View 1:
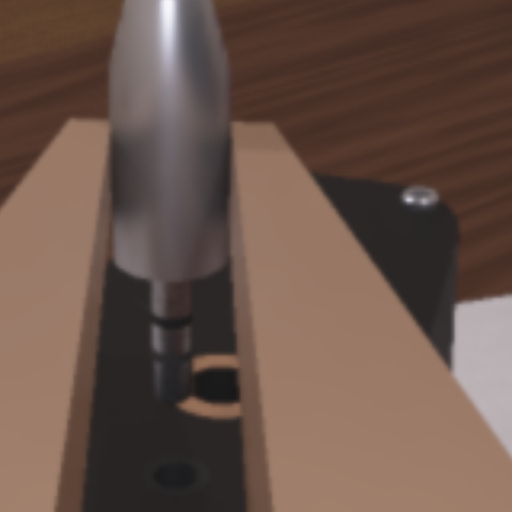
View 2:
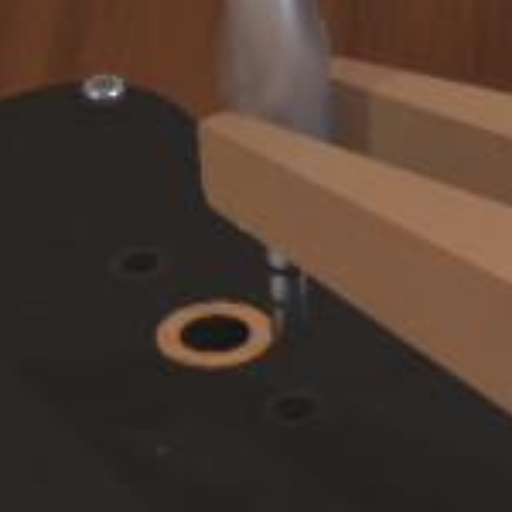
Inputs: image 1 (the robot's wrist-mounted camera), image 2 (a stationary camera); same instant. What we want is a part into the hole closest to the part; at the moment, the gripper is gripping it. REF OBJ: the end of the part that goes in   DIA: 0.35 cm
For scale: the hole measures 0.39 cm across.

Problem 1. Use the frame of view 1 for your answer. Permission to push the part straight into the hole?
Yes. It's lined up and straight, so push it straight in.
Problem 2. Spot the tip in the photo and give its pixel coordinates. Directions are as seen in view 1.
(173, 397)
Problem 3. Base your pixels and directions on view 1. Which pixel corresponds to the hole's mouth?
(175, 475)
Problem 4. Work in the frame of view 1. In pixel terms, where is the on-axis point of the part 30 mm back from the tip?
(169, 77)
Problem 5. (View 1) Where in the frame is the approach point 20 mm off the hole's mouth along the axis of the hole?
(173, 274)
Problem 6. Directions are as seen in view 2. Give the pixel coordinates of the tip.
(289, 337)
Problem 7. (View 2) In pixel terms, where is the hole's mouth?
(295, 408)
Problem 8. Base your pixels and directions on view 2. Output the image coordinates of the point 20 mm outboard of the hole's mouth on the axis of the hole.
(284, 225)
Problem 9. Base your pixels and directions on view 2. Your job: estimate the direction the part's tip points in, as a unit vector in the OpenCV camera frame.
[0.02, 0.78, 0.63]
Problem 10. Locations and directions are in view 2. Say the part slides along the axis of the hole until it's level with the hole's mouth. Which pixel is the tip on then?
(294, 409)
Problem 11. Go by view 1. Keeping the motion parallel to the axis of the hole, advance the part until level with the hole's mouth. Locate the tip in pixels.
(174, 476)
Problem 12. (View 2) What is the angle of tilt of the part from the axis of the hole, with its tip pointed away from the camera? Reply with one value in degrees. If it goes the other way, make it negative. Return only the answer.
0
